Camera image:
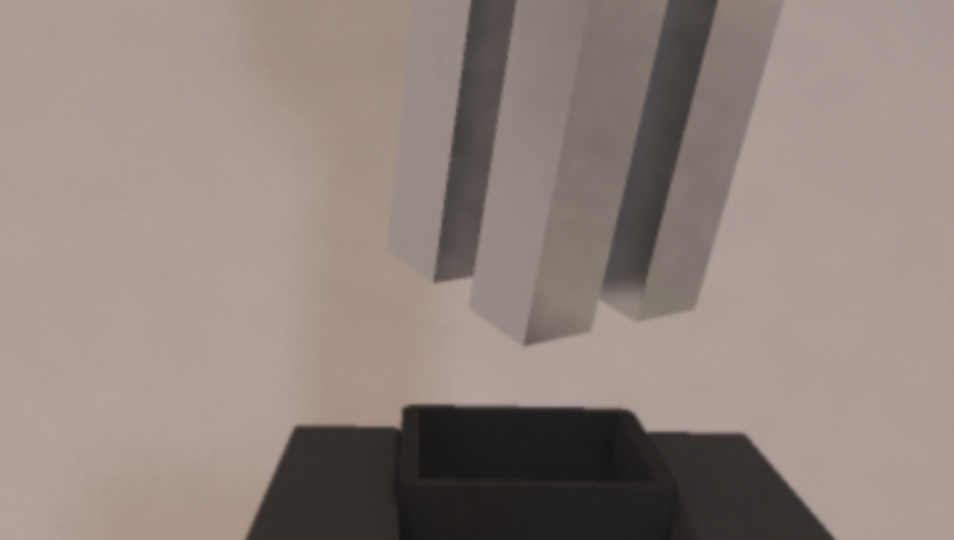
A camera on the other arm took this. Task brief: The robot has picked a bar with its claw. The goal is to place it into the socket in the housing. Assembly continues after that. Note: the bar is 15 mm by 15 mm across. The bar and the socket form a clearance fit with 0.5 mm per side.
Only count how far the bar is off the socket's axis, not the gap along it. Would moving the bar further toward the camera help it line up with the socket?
No
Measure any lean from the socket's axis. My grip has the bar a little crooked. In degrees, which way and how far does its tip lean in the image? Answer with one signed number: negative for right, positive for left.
7°
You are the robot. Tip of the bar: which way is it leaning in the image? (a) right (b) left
b
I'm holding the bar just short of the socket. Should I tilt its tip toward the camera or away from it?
Toward the camera.
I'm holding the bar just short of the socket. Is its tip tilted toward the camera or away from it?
Away from the camera.
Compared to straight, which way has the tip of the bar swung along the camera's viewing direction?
Away from the camera
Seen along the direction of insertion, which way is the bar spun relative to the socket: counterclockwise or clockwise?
It's spun counterclockwise.
